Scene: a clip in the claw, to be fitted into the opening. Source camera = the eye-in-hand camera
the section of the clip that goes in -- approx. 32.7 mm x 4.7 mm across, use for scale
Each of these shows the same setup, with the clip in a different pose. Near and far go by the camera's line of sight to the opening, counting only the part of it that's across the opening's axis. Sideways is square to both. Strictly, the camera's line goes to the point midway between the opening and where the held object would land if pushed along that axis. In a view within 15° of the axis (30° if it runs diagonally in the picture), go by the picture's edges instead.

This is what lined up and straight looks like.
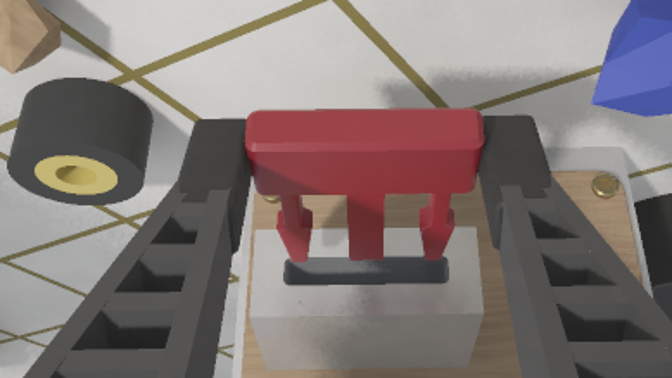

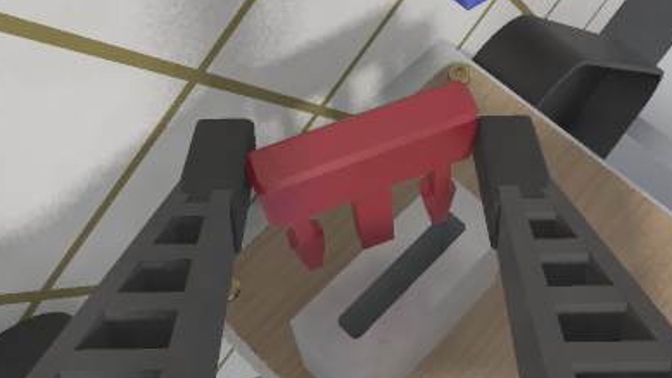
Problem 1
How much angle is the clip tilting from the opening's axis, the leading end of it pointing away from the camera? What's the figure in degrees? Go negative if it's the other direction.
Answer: 3
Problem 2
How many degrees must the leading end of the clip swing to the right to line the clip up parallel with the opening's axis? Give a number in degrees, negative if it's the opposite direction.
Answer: -1
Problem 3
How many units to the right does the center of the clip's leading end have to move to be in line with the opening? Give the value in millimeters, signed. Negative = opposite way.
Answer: 6
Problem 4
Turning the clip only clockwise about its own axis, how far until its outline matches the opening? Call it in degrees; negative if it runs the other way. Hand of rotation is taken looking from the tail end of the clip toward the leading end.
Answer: -25
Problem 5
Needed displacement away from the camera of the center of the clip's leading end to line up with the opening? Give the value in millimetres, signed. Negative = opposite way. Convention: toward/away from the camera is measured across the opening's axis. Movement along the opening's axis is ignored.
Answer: -4
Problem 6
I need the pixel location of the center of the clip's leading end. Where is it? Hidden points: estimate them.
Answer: [375, 234]
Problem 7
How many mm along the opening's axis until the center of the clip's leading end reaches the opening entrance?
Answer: 12 mm

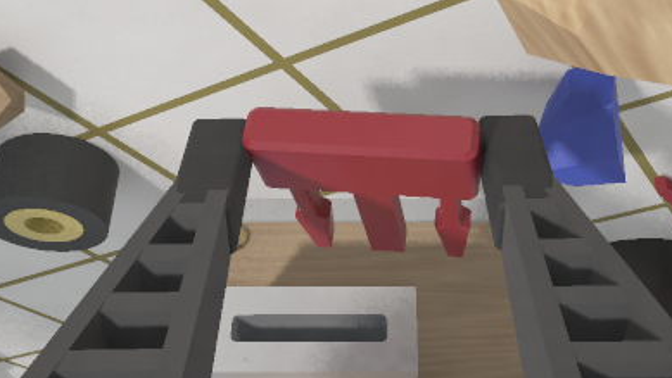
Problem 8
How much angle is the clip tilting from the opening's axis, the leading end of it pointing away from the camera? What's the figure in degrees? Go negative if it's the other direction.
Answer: 3
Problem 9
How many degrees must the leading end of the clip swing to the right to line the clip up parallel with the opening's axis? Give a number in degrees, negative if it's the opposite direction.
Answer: -7
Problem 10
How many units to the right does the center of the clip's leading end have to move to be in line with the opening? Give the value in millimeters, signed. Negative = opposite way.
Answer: -18
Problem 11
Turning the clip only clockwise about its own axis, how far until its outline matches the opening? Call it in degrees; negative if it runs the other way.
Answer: -7
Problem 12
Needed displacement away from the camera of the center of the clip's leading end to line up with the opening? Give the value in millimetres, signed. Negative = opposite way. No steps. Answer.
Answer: -7
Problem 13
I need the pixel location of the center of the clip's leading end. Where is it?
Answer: [389, 240]
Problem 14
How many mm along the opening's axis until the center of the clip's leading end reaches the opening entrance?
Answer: 27 mm

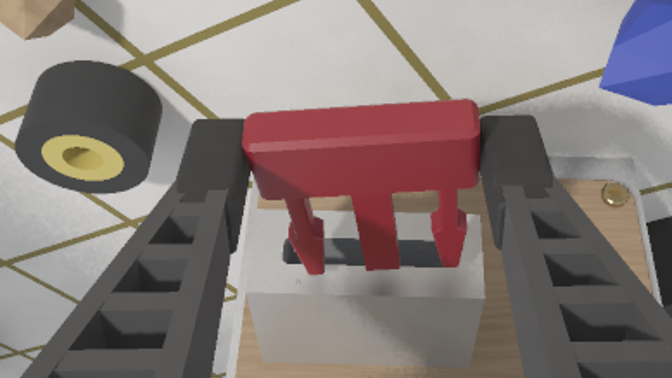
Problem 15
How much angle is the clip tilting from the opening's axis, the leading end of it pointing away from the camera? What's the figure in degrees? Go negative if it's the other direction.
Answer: 1
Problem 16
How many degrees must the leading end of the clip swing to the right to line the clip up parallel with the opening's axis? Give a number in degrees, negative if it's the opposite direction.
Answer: -5
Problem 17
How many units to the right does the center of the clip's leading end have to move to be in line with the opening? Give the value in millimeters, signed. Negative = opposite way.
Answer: -3
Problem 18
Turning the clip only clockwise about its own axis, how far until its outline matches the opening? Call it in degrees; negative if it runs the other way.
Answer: 2
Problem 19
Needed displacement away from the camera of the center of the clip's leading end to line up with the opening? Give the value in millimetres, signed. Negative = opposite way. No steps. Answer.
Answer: 5
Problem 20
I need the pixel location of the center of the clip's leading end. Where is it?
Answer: [382, 260]
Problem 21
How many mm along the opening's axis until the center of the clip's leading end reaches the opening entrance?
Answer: 6 mm

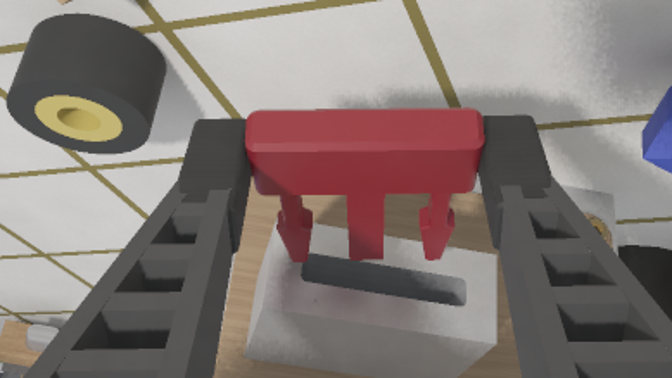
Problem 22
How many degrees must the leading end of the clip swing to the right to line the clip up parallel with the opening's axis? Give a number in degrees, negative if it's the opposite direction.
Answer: -12
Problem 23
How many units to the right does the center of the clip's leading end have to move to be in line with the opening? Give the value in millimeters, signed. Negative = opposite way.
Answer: 6
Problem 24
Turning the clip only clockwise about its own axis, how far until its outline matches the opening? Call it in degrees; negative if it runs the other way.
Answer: 6
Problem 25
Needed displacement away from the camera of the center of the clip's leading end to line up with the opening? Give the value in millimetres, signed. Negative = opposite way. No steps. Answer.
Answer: -1
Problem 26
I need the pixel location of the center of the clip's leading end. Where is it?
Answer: [366, 250]
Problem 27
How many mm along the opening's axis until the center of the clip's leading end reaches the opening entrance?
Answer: 6 mm
